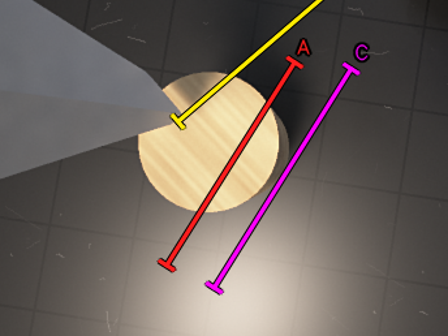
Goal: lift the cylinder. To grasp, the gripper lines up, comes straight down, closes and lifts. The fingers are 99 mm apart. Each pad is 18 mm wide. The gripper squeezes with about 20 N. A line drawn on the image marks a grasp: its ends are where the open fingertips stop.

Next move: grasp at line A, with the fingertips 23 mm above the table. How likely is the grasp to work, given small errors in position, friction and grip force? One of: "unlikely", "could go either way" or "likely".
likely
